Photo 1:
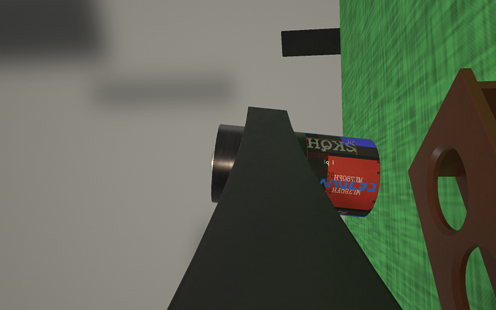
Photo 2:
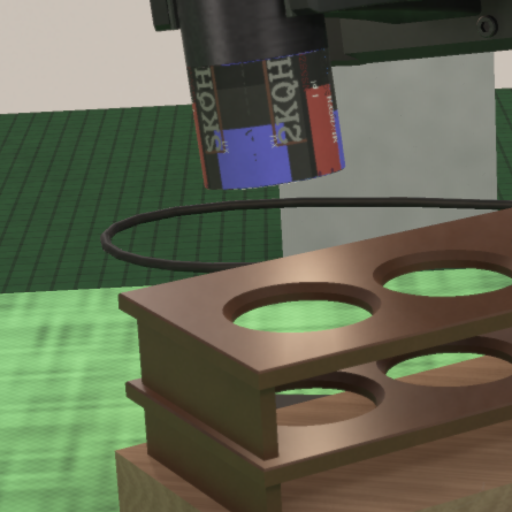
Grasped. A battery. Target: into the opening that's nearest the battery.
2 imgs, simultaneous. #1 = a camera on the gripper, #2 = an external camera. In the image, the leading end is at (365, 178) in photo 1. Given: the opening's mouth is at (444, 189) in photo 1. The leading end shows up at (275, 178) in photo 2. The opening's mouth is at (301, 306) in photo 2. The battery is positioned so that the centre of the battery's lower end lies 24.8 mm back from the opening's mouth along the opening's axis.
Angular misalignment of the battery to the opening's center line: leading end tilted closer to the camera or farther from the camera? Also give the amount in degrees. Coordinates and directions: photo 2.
9° closer

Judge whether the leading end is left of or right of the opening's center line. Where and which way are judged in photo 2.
Left

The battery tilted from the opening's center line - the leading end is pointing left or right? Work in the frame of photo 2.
Right

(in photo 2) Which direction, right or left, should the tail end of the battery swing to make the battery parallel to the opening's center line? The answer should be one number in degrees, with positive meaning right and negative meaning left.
5
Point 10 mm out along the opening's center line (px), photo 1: (412, 189)
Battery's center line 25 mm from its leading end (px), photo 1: (290, 170)
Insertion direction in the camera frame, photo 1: [0.99, -0.01, -0.12]
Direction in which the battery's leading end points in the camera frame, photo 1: [0.99, 0.10, 0.01]
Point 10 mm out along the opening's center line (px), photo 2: (299, 254)
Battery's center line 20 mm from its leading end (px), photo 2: (259, 69)
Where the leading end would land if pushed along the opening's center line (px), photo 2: (282, 307)
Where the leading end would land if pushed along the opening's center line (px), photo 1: (444, 178)

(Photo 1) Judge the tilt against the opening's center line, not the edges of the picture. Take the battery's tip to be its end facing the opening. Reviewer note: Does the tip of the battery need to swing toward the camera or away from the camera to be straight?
The tip needs to swing 8° toward the camera.

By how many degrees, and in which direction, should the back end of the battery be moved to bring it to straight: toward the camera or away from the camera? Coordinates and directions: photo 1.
8°, away from the camera
